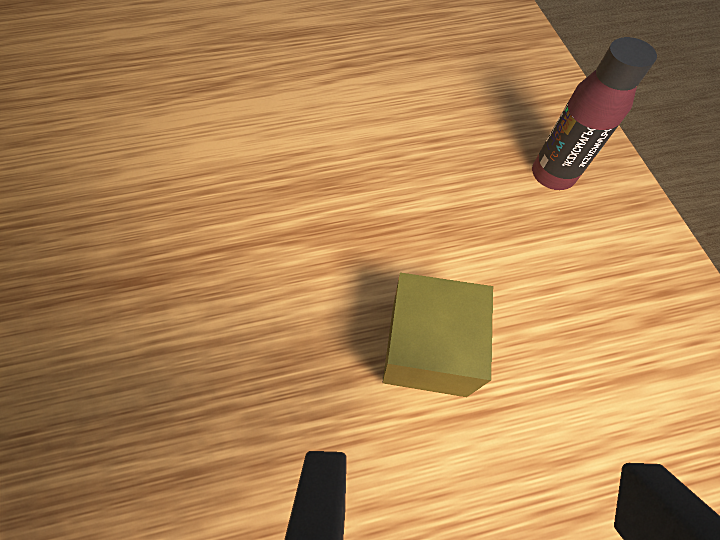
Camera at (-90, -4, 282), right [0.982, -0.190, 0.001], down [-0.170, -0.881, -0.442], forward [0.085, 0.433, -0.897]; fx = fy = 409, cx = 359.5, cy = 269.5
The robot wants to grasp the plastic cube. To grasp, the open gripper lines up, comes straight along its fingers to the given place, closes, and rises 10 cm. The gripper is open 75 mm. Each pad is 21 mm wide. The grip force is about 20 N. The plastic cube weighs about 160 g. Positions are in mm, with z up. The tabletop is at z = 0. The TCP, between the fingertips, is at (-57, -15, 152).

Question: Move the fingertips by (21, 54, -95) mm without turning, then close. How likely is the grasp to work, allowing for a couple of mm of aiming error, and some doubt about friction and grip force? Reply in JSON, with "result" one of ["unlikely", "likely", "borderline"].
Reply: {"result": "borderline"}

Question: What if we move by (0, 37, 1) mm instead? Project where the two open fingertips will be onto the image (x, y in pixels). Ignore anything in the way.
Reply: (325, 354) and (563, 363)

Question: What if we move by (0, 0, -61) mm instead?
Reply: (350, 479) and (531, 486)
